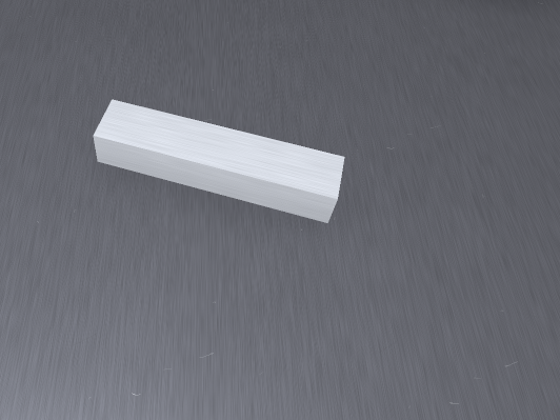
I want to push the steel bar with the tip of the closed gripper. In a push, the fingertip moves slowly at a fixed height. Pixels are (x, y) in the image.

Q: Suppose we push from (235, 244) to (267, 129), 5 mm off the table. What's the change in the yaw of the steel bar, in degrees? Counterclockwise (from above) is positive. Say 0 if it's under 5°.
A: 43
